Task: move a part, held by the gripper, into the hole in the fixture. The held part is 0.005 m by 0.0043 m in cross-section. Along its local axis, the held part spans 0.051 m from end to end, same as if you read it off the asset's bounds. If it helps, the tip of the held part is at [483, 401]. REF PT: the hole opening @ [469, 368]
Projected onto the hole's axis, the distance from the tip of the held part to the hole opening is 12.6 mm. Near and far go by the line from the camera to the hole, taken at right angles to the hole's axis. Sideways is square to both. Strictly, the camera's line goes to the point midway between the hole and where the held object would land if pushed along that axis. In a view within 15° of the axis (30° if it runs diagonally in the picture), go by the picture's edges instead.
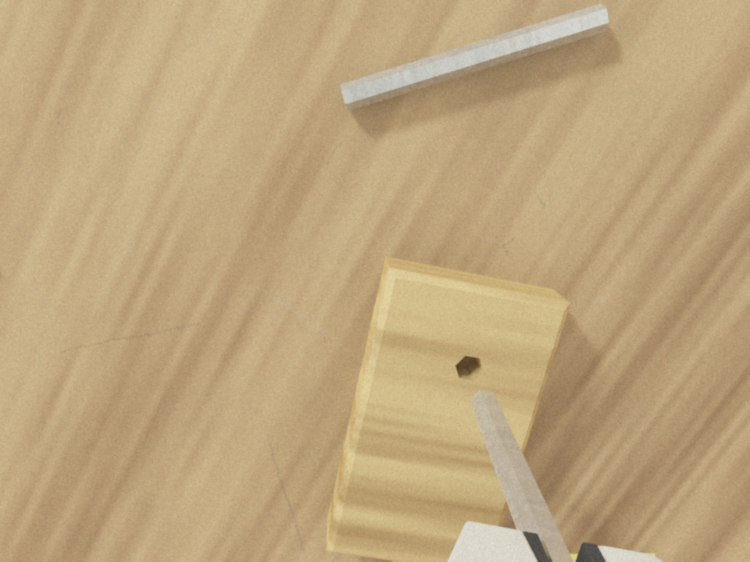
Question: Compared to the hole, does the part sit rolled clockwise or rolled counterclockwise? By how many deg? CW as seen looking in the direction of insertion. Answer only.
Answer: 0 degrees

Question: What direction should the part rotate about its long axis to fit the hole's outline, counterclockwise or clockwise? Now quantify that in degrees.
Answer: 0 degrees

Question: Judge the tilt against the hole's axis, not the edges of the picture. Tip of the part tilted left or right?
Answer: Right

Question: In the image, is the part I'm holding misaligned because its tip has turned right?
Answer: Yes

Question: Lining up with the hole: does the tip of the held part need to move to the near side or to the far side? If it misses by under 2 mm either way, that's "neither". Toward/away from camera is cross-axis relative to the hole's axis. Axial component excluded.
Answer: neither

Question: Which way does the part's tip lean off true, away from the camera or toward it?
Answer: Away

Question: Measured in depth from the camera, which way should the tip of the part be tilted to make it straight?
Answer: Toward the camera

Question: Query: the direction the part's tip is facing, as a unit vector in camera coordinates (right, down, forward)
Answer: [0.00, -0.25, 0.97]

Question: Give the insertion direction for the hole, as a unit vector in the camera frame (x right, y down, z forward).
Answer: [-0.05, -0.26, 0.96]

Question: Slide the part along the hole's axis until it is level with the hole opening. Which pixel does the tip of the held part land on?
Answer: [468, 371]
